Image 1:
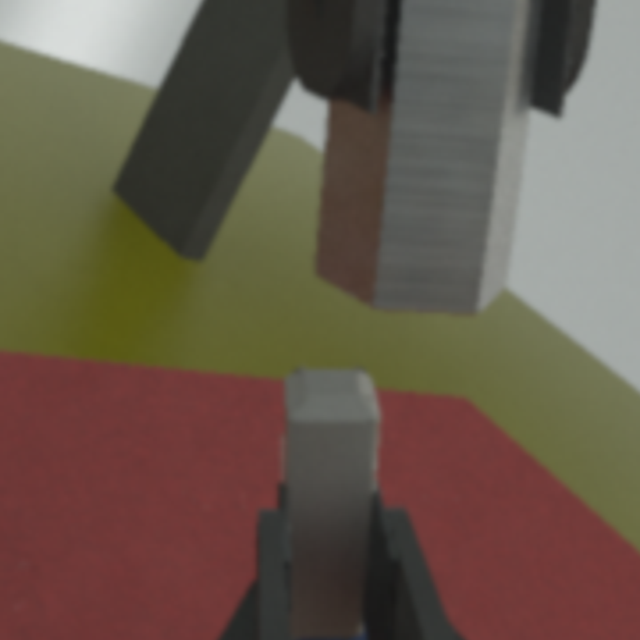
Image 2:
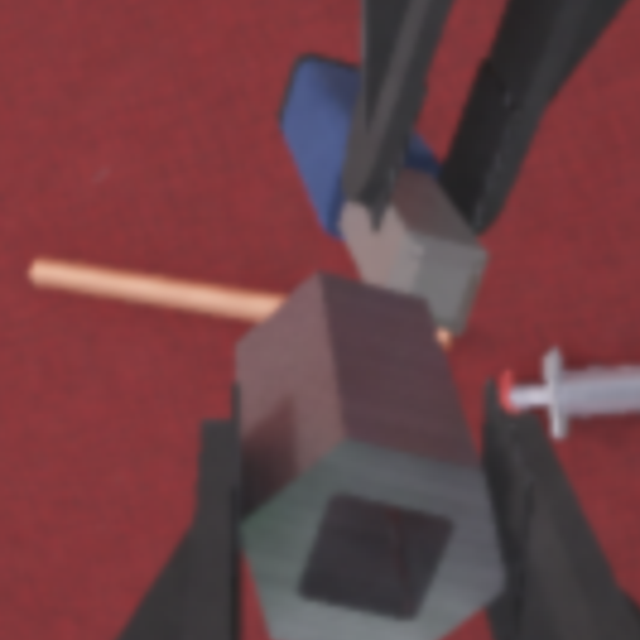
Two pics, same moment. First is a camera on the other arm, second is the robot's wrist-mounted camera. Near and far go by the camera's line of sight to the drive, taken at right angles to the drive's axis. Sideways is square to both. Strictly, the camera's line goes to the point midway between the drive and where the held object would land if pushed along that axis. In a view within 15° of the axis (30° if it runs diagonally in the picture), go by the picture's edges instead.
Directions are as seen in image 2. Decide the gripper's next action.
Tilt the gripped hex adapter's tail end 4.2° to the right, pivoting on its leading end. Move the gripped hex adapter 11.7 mm to the right. Then guide it straight on.
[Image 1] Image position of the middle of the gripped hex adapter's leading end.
(411, 281)
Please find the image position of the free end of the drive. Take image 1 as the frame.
(331, 381)
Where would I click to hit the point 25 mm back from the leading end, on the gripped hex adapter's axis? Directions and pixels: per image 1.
(435, 53)
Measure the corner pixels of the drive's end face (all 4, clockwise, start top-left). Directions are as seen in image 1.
(293, 364), (364, 364), (372, 399), (296, 399)
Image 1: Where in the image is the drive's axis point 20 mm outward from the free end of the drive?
(339, 200)
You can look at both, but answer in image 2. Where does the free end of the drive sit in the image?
(437, 290)
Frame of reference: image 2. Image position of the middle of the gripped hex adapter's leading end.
(343, 369)
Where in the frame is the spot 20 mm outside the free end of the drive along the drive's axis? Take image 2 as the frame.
(482, 367)
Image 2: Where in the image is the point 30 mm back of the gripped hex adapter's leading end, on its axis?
(370, 533)
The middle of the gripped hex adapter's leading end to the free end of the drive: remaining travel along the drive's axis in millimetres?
8.2 mm
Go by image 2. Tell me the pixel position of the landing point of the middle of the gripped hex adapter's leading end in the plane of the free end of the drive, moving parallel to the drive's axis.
(332, 337)
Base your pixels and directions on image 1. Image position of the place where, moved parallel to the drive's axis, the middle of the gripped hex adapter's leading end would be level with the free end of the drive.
(406, 349)
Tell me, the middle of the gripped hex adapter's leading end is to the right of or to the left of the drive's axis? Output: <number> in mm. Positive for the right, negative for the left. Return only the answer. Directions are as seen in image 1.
7.9
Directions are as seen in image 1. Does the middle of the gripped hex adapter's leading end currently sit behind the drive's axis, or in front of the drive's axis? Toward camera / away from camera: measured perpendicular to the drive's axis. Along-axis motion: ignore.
Behind
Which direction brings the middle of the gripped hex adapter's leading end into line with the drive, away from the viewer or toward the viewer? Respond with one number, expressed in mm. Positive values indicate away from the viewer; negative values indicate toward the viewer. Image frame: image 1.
-8.7
